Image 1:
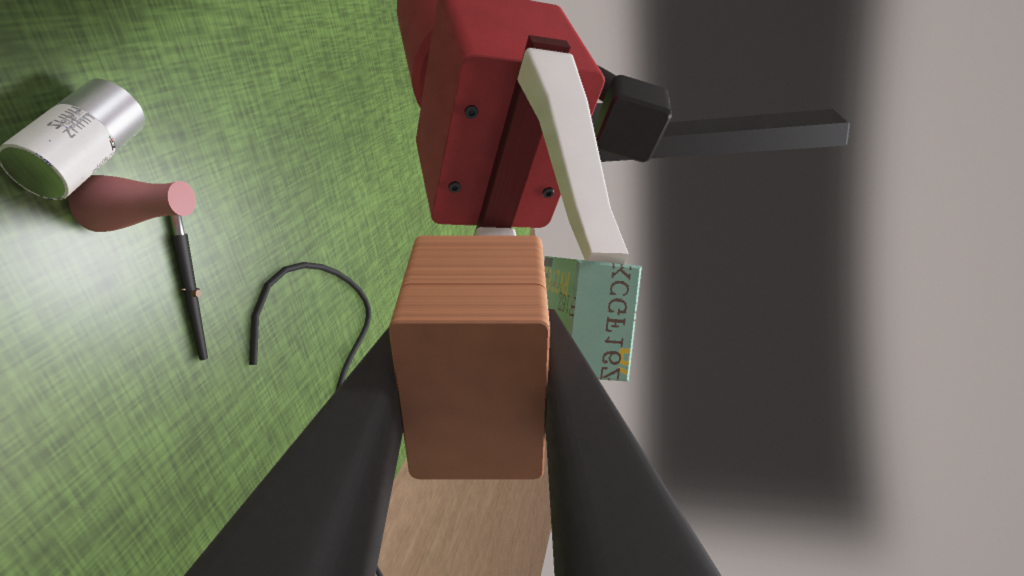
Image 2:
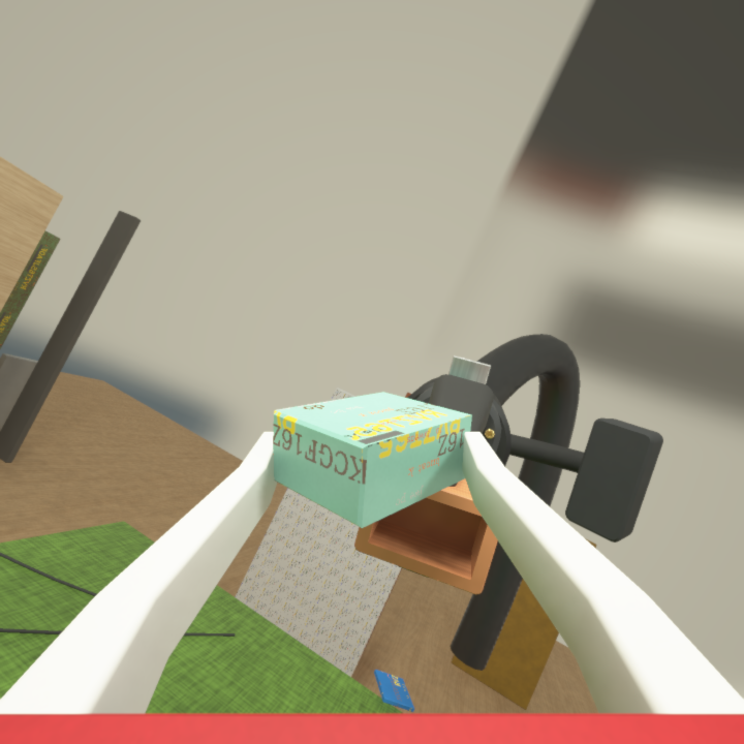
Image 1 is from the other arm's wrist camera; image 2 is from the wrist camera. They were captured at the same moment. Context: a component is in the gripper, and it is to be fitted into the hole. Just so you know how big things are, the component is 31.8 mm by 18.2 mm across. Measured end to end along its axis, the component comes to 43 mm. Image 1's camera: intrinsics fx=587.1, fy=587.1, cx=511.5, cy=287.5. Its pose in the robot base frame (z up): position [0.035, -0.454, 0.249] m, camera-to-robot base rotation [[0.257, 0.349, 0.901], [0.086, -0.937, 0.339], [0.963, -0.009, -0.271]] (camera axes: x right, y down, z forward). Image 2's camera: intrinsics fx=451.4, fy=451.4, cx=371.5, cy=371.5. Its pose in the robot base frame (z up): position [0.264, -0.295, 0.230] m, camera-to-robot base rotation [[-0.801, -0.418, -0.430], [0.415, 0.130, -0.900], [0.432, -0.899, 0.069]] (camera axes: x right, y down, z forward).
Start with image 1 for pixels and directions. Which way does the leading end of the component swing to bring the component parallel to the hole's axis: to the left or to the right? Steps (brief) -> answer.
Leading end at (603, 321)
30 mm back along its center line: (575, 309)
If it were straight, that would be at (591, 265)
The difference has a component of 18.5 px to the left
At about 3.19 px/mm, that's 18.5 / 3.19 = 5.8 mm
Its back end leans asin(5.8 / 30) = 11° that way, so its leading end points to the right
Final answer: Left
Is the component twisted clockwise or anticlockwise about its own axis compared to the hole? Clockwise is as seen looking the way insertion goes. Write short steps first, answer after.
Across its leading end, its midline runs from (597, 377) to (610, 265)
Matched to the hole, that would run from (605, 377) to (602, 265)
So it's rolled about 8° anticlockwise
Final answer: Anticlockwise
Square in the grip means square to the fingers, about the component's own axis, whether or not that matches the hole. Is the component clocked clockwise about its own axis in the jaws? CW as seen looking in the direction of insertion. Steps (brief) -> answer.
Across its leading end, its midline runs from (597, 377) to (610, 265)
Square in the fingers, that would run from (592, 376) to (615, 266)
So it's rolled about 6° clockwise
Final answer: Yes
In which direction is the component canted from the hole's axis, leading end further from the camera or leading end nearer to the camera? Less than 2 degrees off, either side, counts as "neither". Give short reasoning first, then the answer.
Leading end at (603, 321)
30 mm back along its center line: (575, 309)
If it were straight, that would be at (591, 265)
The difference has a component of 36.0 px further from the camera
At about 2.66 px/mm, that's 36.0 / 2.66 = 13.5 mm
Its back end leans asin(13.5 / 30) = 27° that way, so its leading end points nearer to the camera
Final answer: Nearer
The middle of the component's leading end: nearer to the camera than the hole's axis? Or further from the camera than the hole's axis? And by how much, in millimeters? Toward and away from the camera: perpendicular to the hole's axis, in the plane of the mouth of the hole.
12.0 mm further
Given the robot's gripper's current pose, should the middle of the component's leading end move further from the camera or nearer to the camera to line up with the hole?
Nearer
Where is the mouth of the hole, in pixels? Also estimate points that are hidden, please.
(480, 311)
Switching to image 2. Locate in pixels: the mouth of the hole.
(426, 531)
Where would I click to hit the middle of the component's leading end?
(423, 432)
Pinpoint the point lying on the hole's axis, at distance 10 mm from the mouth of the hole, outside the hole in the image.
(423, 544)
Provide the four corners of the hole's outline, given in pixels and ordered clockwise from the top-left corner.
(383, 483), (489, 518), (470, 580), (367, 542)
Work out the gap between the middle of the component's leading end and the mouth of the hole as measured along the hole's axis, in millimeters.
8.1
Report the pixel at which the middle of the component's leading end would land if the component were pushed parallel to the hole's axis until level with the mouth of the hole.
(425, 427)
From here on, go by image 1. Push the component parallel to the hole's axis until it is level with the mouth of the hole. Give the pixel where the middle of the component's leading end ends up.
(607, 340)
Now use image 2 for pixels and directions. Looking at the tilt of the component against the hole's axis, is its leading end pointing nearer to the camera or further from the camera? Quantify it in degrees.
12 degrees nearer
